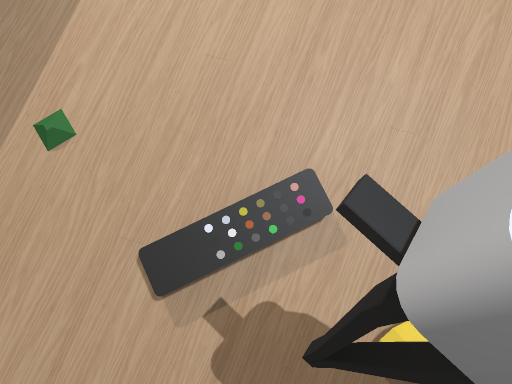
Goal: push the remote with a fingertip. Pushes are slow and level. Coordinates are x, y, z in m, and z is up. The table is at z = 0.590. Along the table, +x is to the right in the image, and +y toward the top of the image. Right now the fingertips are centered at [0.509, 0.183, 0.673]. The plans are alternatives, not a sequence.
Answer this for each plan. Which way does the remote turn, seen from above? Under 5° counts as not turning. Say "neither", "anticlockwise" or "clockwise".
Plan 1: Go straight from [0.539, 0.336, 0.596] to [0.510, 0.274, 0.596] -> clockwise
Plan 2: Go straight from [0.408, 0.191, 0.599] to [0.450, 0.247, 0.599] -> clockwise
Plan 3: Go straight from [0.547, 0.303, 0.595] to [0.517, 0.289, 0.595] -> neither
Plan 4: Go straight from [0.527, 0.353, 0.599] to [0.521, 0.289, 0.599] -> clockwise
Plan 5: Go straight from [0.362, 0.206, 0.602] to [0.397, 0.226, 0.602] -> neither
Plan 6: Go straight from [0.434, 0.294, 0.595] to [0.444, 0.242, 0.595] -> anticlockwise
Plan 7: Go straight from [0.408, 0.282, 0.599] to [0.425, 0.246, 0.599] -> anticlockwise
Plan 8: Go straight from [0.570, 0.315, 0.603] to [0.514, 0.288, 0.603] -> neither
